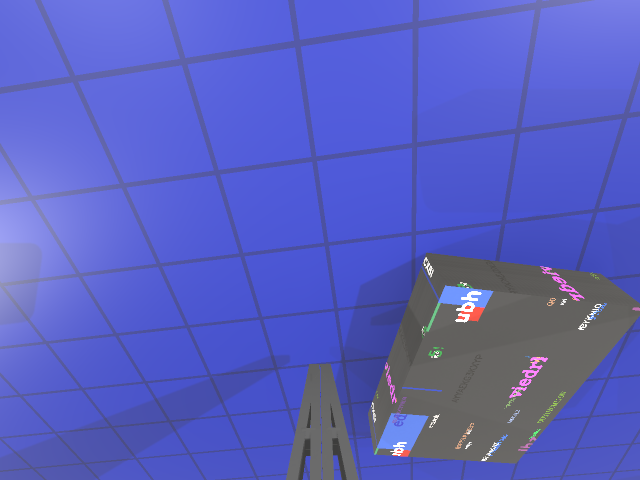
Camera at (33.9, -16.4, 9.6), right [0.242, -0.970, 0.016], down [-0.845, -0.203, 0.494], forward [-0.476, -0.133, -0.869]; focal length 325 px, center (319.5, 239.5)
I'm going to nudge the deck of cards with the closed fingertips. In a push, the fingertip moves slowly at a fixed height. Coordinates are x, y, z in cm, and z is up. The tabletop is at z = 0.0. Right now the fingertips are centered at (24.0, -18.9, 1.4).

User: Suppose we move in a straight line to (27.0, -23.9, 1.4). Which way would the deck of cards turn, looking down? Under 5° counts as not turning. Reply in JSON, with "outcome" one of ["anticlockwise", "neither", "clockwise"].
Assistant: {"outcome": "clockwise"}
